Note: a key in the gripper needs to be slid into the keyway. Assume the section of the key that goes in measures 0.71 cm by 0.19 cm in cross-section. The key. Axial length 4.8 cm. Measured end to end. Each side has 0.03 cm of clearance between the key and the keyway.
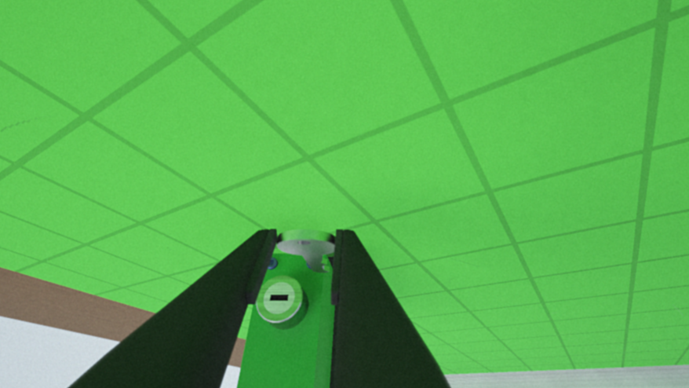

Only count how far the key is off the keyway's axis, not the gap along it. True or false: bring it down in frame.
True
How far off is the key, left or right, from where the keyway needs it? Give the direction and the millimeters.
18.4 mm right
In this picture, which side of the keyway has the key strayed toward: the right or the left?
It has strayed toward the right.
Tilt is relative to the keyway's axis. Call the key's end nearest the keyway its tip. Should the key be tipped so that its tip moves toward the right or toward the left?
Its tip should move toward the right.
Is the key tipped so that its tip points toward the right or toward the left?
Its tip points toward the left.
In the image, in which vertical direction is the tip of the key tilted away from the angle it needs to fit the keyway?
Up
